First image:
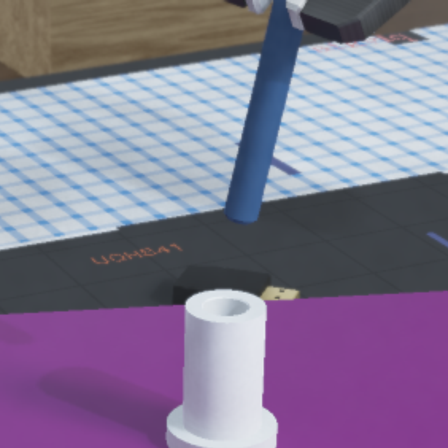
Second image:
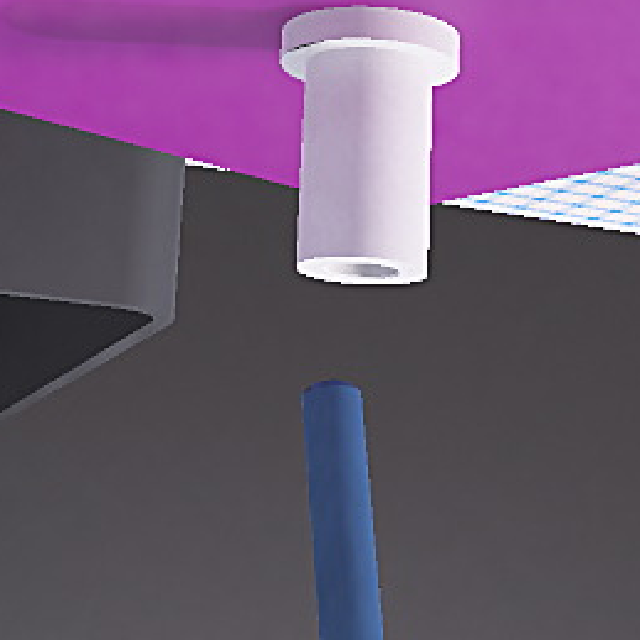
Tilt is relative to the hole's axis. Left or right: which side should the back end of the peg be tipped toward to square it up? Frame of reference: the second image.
Left
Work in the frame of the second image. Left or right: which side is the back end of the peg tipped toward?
Right
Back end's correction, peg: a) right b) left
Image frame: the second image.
b
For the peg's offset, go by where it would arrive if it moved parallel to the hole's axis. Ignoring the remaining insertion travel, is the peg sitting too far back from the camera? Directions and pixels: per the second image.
No.
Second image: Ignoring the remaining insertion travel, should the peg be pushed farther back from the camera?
Yes.
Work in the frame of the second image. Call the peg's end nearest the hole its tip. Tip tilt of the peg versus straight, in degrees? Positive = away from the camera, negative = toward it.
+9°
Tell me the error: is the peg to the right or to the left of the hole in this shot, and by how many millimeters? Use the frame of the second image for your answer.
To the left, 1.9 millimeters
